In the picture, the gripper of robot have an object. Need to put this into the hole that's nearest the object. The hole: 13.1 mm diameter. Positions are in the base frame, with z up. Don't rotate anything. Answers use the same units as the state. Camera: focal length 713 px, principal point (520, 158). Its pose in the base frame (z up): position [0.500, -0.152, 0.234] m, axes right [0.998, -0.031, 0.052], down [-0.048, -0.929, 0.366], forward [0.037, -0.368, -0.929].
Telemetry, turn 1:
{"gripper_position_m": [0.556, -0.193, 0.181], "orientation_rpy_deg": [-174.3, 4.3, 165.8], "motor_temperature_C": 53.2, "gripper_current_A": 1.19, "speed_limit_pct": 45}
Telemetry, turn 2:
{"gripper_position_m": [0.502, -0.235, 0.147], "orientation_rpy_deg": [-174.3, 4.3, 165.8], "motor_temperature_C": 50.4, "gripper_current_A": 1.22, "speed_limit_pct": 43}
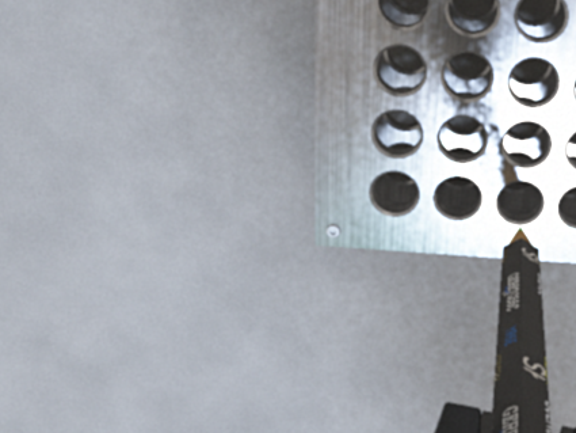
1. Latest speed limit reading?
43%
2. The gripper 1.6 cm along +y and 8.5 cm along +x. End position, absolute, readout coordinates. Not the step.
[0.587, -0.219, 0.147]
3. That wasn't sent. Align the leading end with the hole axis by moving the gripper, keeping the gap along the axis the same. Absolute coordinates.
[0.502, -0.230, 0.147]
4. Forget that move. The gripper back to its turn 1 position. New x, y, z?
[0.556, -0.193, 0.181]
